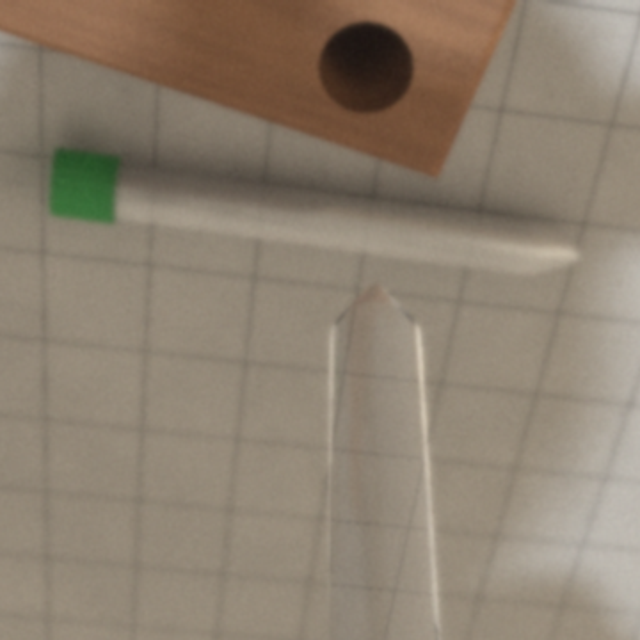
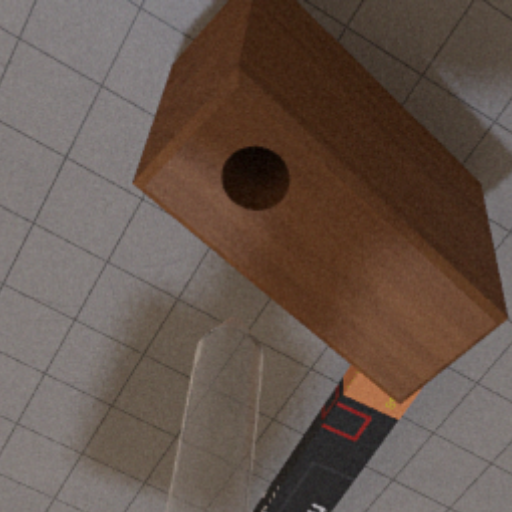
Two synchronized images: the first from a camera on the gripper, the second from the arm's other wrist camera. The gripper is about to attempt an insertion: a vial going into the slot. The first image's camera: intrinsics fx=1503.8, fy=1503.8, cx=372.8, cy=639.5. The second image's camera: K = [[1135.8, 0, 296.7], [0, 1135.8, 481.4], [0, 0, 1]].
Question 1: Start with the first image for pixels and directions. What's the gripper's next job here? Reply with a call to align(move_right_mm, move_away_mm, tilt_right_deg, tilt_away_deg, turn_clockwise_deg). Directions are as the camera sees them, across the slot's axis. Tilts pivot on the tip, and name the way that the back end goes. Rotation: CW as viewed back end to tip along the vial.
align(-0.1, -0.7, 0, 0, 0)

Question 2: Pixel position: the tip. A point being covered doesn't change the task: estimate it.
(373, 293)

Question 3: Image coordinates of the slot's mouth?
(366, 68)

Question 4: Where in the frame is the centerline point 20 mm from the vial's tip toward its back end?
(377, 428)

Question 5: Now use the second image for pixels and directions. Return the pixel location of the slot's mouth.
(255, 179)

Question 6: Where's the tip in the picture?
(234, 323)

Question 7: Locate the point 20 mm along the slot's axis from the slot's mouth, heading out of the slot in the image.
(246, 239)

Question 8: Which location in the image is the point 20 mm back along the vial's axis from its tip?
(221, 417)

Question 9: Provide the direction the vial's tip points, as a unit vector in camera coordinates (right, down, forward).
[0.03, -0.64, 0.77]

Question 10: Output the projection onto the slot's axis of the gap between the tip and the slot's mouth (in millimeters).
43.9

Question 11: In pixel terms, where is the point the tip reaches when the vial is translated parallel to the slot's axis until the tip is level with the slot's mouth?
(256, 174)

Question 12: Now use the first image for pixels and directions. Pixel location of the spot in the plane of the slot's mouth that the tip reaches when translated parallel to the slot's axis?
(367, 74)
